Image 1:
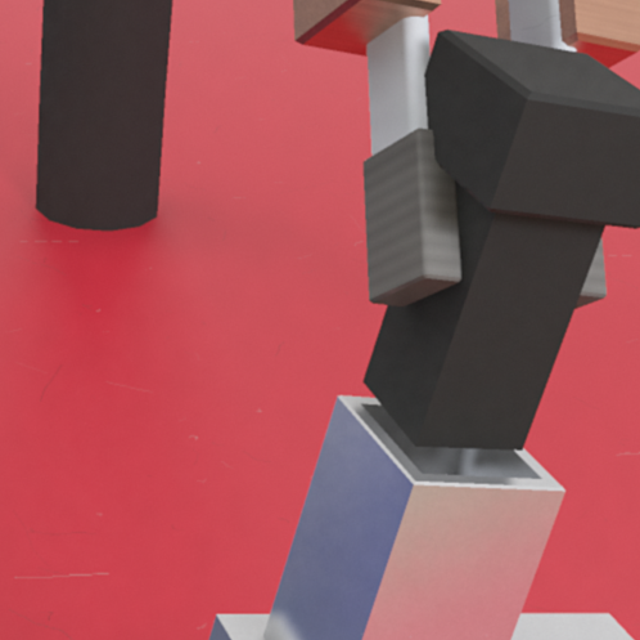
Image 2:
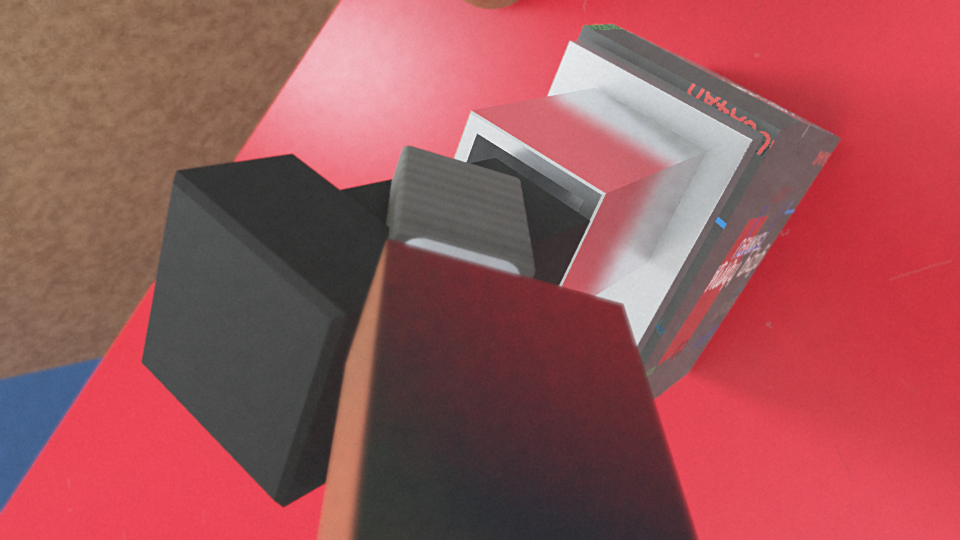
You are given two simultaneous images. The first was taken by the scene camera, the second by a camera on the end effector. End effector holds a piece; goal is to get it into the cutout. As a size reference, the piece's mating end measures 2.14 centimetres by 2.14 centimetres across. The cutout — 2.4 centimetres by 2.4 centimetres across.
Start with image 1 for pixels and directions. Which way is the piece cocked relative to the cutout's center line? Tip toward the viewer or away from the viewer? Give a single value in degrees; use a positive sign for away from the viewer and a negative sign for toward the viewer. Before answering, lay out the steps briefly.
If it were straight, the piece would be seen about 68° from end-on
It's seen about 65° from end-on
Its tail end leans 68 - 65 = 3° toward the viewer, so its tip points away from the viewer
Answer: 3

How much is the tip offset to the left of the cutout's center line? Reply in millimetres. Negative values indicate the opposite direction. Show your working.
Tip at (441, 415), cutout at (450, 440)
Gap along the axis ≈ 2.2 mm
Pushed straight in, it lands at (437, 427)
Its miss has a component of 16.2 px to the left
Scale that way ≈ 5.83 px/mm
Offset = 16.2 / 5.83 = 2.8 mm
Answer: 2.8

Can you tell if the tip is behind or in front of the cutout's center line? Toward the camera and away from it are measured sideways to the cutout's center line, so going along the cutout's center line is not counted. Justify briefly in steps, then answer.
Image 1: tip at (441, 415), cutout at (450, 440)
Image 2: tip at (519, 239), cutout at (505, 222)
Let g be the gap along the axis, d the offset away from image 1's camera, and s the offset to the right in image 1
s ≈ -2.8 mm
In image 1 it looks 3.6 mm out along the axis: 0.92 g + 0.39 d = 3.6
In image 2 it looks 3.8 mm across the axis (down is positive): 1.0 d + 0.08 s = 3.8
Solving: g = 2.2 mm, d = 4.0 mm
Answer: Behind

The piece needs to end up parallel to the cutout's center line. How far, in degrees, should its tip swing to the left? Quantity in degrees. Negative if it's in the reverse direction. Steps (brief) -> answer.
Tip at (441, 415)
50 mm back along its center line: (533, 150)
If it were straight, that would be at (531, 146)
The difference has a component of 3.4 px to the right
At about 6.16 px/mm, that's 3.4 / 6.16 = 0.6 mm
Its tail end leans asin(0.6 / 50) = 1° that way, so its tip points to the left
Answer: -1

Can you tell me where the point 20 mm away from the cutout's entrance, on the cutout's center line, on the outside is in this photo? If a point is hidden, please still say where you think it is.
(485, 335)

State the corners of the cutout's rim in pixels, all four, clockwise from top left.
(360, 403), (475, 411), (542, 479), (422, 473)

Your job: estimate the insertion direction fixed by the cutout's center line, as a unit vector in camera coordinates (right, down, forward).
[-0.27, 0.91, 0.32]

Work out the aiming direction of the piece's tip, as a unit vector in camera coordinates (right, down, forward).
[-0.28, 0.89, 0.36]

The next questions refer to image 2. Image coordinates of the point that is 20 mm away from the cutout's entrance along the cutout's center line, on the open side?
(439, 248)

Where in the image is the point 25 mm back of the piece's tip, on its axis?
(430, 270)

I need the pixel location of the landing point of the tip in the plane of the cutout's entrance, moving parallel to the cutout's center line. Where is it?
(525, 236)

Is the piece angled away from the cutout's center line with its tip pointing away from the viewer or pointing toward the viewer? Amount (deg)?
1° toward

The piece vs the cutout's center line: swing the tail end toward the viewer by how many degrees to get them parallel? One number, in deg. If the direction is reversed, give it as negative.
1
